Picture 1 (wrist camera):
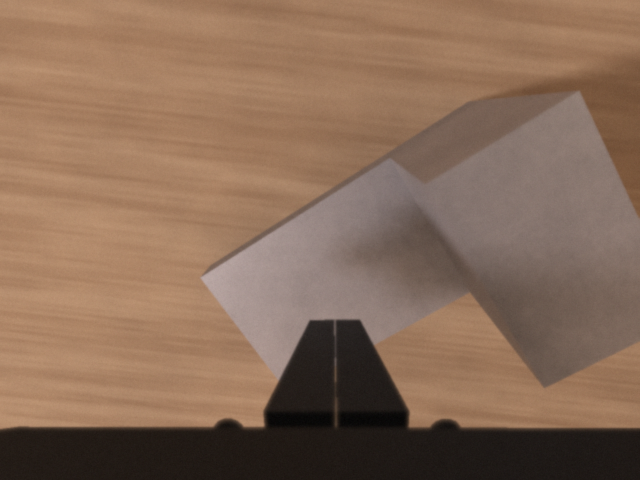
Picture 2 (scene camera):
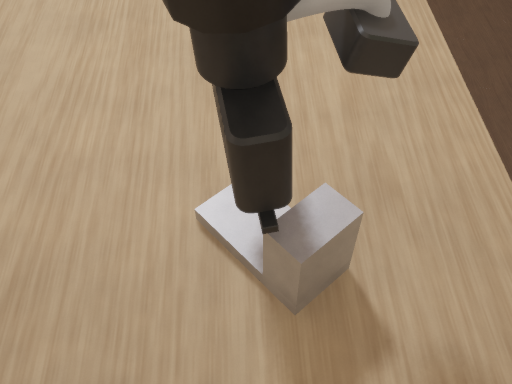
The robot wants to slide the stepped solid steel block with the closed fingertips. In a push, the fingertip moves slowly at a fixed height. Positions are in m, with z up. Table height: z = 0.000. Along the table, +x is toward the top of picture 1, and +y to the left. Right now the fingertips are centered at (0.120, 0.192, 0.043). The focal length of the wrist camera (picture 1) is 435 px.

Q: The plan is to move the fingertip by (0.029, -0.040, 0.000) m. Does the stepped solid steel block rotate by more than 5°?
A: No
